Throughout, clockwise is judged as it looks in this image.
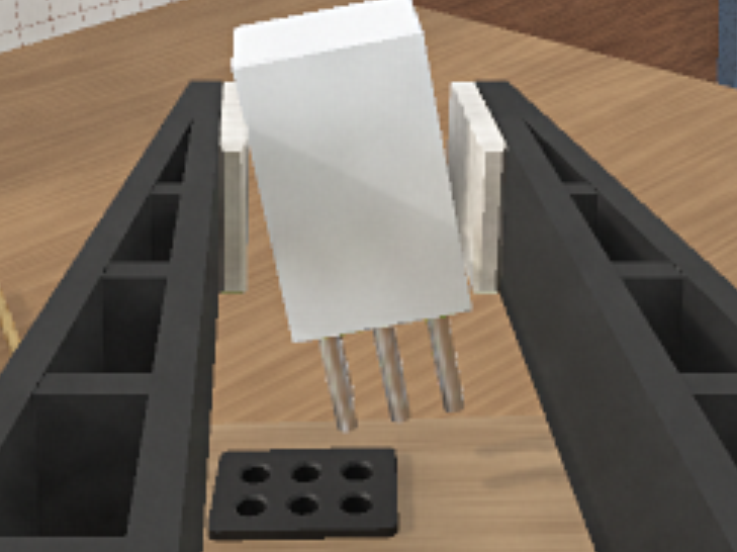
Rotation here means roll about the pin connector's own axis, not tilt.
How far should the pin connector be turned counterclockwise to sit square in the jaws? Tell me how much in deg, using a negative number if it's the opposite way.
0
